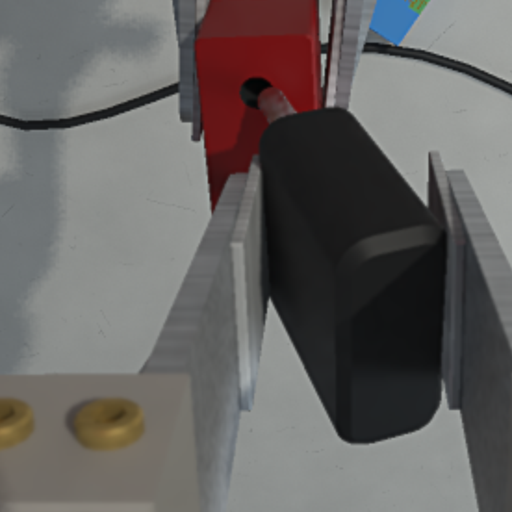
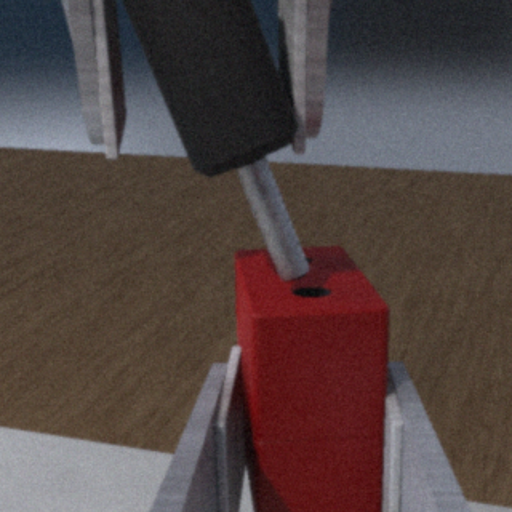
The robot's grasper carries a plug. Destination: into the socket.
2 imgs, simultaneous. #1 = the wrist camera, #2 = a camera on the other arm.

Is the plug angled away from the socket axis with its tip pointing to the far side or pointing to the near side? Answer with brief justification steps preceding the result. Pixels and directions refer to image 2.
If it were straight, the plug would be seen about 76° from end-on
It's seen about 79° from end-on
Its tail end leans 79 - 76 = 3° to the far side, so its tip points to the near side
Final answer: Near side
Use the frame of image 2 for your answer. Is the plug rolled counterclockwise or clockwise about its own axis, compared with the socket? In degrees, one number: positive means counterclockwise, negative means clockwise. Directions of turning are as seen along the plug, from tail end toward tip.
-1
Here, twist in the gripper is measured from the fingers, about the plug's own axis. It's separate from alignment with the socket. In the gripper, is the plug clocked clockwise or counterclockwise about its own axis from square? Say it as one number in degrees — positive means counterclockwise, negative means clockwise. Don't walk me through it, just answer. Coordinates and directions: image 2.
-1
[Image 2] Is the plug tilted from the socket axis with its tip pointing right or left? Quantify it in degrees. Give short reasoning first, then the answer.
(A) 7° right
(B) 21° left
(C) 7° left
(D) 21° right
Tip at (290, 266)
30 mm back along its center line: (213, 74)
If it were straight, that would be at (288, 58)
The difference has a component of 75.3 px left
At about 7.04 px/mm, that's 75.3 / 7.04 = 10.7 mm
Its tail end leans asin(10.7 / 30) = 21° that way, so its tip points right
Final answer: D
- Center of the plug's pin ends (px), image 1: (272, 149)
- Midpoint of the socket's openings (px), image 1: (261, 145)
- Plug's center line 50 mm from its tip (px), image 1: (390, 340)
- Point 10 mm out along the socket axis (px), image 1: (256, 173)
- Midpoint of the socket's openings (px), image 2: (303, 275)
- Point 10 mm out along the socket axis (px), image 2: (302, 210)
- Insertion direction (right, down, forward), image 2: [0.02, 0.93, 0.38]
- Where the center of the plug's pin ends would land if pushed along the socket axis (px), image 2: (290, 275)
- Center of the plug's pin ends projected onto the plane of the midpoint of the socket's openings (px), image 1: (272, 145)
